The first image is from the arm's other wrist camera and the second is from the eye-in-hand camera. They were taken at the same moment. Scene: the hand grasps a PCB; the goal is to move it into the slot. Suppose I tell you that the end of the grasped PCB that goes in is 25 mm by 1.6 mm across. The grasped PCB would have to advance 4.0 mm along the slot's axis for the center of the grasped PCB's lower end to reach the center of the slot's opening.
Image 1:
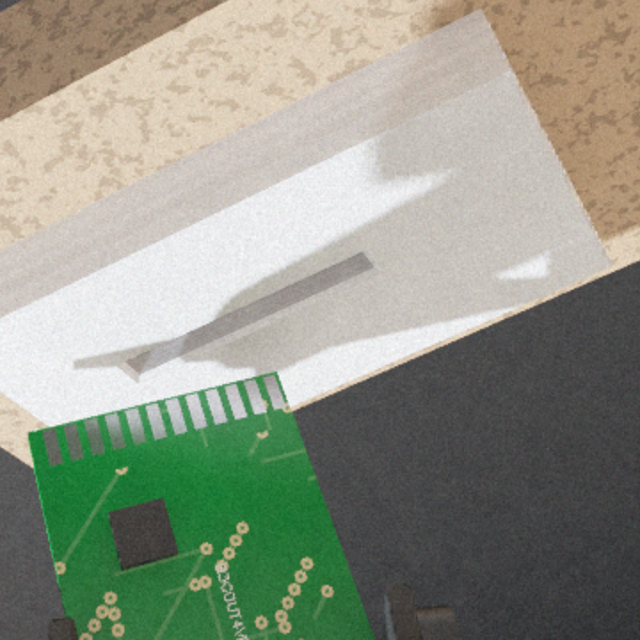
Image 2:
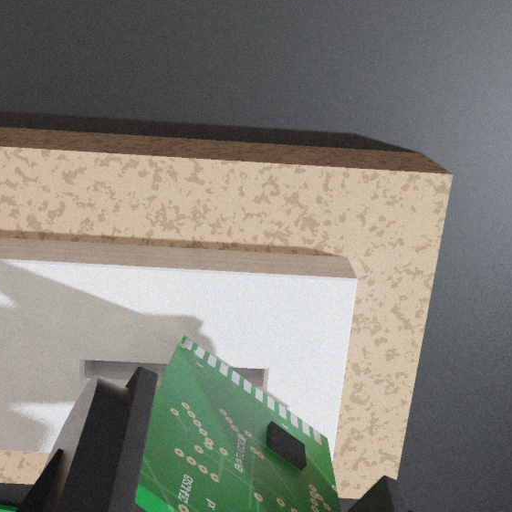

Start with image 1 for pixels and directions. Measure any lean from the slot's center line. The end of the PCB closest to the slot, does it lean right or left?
It leans left.
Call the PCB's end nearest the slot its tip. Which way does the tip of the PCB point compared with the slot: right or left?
Left
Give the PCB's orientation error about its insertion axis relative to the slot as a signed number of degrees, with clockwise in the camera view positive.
32°
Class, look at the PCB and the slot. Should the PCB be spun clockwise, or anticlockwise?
anticlockwise
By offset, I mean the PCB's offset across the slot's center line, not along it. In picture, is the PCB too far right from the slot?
No
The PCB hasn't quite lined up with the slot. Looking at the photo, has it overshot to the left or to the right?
It has overshot to the left.
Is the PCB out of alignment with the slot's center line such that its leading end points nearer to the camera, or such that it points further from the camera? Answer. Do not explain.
Nearer
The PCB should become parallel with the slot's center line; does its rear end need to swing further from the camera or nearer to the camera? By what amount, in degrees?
8 degrees nearer
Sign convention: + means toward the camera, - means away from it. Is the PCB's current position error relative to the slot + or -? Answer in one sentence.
The error is -.
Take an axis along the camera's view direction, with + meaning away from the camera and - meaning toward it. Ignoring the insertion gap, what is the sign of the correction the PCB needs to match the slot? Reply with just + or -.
-
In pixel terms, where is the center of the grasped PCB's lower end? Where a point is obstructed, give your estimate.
[155, 403]
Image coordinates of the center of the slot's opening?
[247, 319]
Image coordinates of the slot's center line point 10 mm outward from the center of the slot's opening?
[265, 408]
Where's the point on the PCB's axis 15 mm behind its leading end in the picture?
[198, 552]
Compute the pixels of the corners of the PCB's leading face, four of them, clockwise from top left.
[26, 430], [276, 370], [274, 377], [27, 438]
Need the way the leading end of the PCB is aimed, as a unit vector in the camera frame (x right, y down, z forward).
[-0.30, -0.74, 0.60]
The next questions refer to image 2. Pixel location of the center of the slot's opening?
[174, 375]
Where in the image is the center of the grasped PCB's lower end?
[253, 390]
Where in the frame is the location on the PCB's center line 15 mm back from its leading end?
[248, 441]
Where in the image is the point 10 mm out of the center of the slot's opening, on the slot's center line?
[166, 417]
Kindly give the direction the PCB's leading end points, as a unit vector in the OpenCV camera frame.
[0.05, -0.15, 0.99]
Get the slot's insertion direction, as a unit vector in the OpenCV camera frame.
[-0.01, -0.34, 0.94]
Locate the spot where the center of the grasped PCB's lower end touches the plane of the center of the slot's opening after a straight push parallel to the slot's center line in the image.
[252, 375]
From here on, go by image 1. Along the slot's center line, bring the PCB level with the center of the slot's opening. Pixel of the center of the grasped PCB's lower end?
[151, 369]
